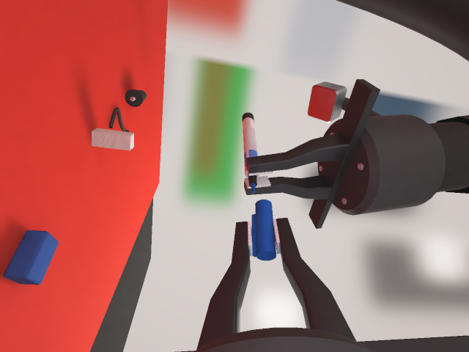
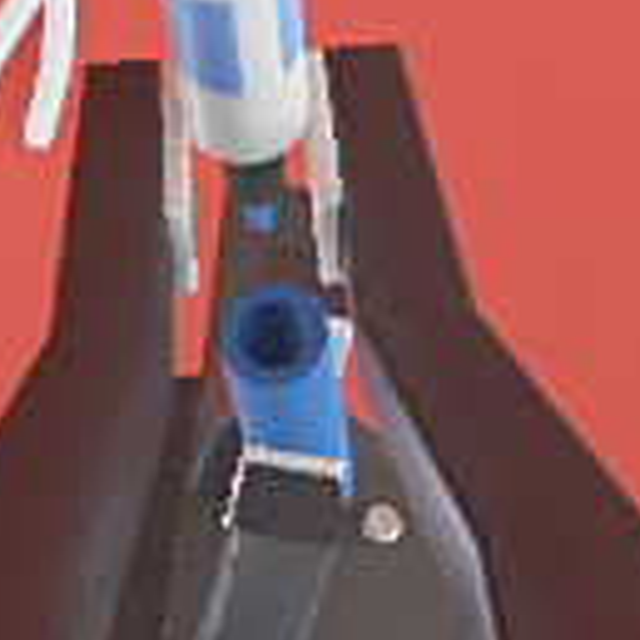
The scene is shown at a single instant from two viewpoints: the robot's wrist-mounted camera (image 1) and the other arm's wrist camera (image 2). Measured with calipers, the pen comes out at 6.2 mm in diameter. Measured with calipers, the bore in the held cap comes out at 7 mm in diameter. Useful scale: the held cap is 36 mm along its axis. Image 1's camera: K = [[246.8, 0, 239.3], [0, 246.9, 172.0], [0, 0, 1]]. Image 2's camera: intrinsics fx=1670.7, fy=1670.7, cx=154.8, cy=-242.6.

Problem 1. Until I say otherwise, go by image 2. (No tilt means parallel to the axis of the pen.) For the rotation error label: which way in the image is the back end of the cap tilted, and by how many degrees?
Right, 2°
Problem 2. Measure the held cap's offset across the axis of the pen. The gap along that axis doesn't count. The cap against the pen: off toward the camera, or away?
toward the camera
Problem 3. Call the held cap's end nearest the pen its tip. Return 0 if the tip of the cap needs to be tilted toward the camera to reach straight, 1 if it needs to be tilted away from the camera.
1
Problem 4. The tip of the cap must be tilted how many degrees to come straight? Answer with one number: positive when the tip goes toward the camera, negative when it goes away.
-2°
